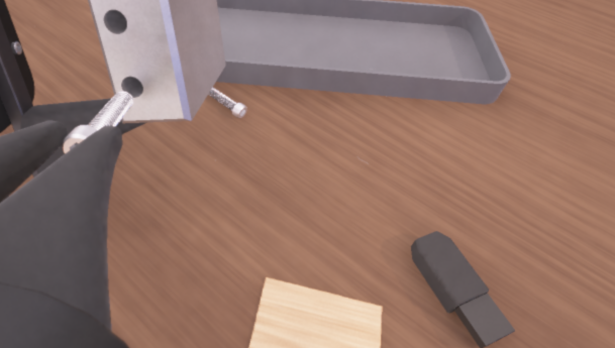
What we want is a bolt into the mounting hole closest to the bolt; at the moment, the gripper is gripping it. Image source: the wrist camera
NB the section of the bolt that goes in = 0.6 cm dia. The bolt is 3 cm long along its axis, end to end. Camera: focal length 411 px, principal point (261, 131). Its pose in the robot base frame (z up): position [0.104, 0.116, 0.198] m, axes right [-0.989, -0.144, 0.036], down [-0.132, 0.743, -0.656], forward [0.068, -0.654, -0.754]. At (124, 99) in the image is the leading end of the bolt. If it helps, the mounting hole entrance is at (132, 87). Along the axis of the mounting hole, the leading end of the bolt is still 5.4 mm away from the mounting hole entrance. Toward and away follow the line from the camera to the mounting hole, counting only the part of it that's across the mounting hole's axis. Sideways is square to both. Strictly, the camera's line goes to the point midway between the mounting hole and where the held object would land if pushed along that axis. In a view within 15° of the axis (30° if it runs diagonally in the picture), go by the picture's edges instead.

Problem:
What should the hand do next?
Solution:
Tilt the bolt's rear end 3.1° up in the image, pivoting on its leading end. Move the bolt 1.1 mm up in the image and 1.8 mm closer to the camera. Then guide it straight in.
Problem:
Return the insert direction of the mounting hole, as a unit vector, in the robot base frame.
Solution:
[0.00, -0.94, -0.35]
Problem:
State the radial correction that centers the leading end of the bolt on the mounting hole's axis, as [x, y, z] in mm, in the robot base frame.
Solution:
[-0.4, -0.7, 1.9]
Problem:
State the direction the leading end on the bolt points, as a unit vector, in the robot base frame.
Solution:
[0.04, -0.95, -0.32]
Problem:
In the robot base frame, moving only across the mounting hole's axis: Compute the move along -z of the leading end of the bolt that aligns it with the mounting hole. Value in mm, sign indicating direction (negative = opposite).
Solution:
-1.9
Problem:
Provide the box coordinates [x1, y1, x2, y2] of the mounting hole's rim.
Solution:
[121, 76, 143, 97]
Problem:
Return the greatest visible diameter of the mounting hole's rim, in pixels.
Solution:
24
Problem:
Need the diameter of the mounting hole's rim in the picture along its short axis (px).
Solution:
19
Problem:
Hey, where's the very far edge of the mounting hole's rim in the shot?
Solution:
(125, 93)
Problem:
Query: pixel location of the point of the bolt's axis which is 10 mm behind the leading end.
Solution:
(111, 114)
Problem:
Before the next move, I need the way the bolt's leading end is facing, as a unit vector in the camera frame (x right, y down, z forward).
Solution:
[0.08, -0.50, 0.86]
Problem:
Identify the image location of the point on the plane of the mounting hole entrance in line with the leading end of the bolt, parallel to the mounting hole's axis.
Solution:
(131, 92)
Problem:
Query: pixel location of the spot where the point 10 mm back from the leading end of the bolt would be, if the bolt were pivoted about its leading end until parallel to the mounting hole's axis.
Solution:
(110, 113)
